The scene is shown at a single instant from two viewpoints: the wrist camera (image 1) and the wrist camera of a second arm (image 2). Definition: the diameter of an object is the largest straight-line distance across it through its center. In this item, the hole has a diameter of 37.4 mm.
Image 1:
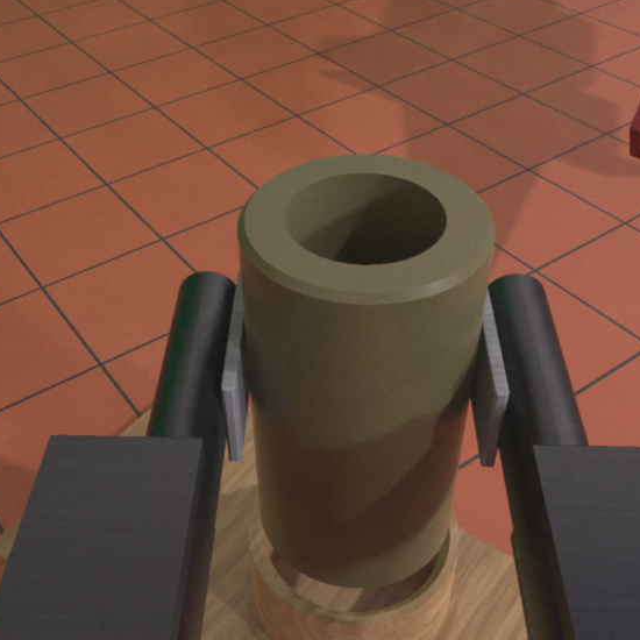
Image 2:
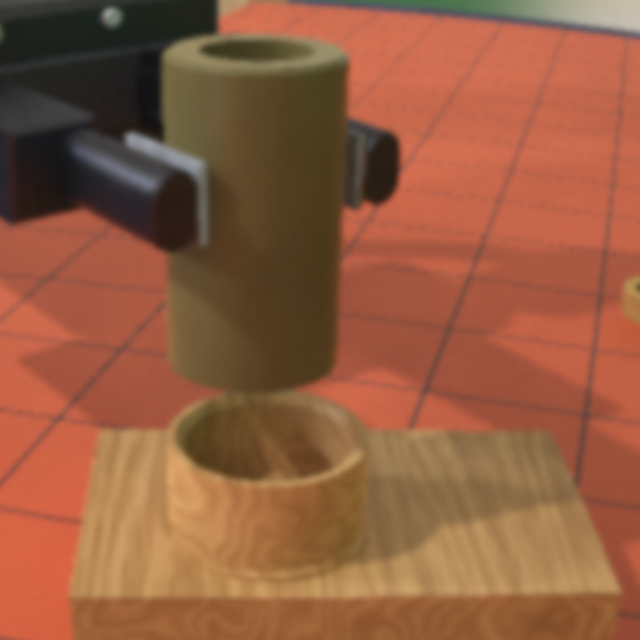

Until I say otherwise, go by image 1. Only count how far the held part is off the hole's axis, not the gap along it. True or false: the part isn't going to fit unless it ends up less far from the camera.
False
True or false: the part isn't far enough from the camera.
True
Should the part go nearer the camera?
No
